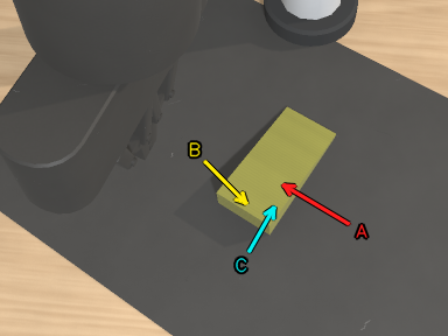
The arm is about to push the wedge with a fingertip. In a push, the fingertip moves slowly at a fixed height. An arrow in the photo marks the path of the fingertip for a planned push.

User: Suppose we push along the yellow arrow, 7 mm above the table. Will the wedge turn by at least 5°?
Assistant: Yes
